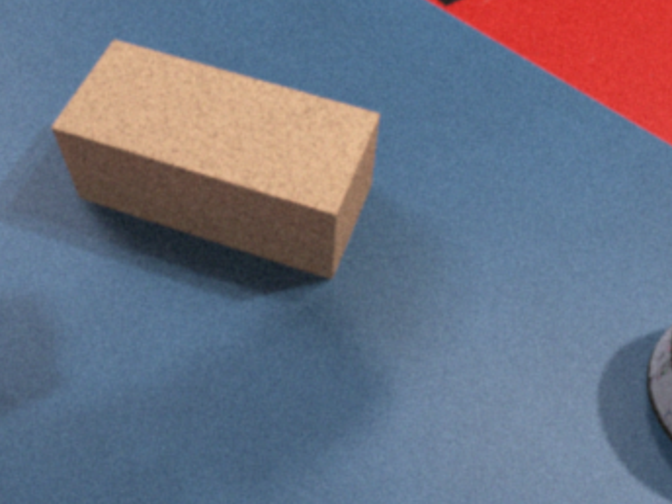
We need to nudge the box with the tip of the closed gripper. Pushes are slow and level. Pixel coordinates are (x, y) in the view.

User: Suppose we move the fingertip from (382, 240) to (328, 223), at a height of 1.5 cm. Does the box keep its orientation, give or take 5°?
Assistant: Yes.
